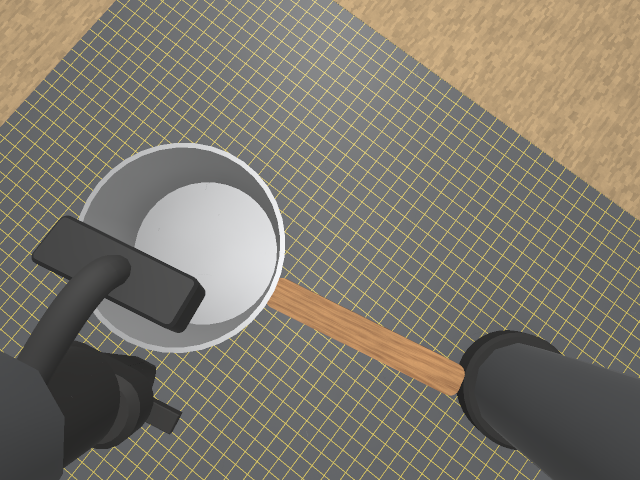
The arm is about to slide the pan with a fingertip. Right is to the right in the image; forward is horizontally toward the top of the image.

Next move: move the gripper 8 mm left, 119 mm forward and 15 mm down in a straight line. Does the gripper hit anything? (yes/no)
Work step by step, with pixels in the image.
Path of the gripper's tip: (145, 364) to (151, 207)
Height above the table: 40 mm to 25 mm
After 16 mm, a finger hits the pan at (145, 348).
Answer: yes
